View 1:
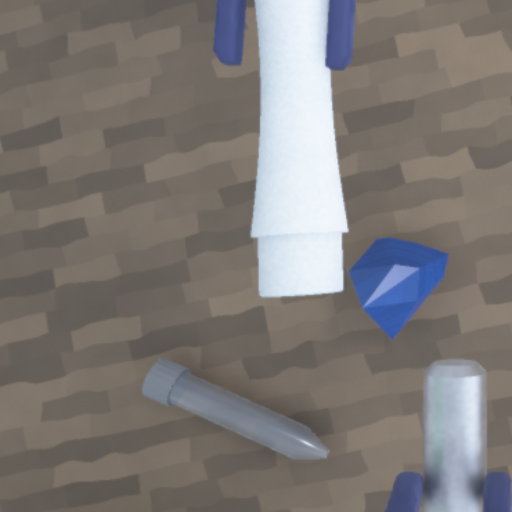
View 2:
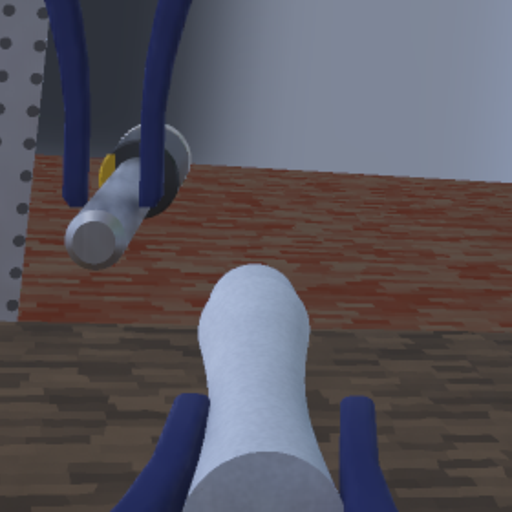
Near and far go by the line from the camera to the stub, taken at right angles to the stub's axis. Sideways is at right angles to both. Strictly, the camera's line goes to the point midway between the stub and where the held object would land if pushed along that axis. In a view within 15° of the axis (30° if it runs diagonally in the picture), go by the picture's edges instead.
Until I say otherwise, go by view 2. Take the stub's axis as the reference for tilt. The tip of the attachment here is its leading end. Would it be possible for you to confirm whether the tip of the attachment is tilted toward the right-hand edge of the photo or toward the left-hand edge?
It is tilted toward the left-hand edge.

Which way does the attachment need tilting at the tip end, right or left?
Right

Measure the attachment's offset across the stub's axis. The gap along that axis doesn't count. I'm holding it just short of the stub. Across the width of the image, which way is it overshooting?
To the right.
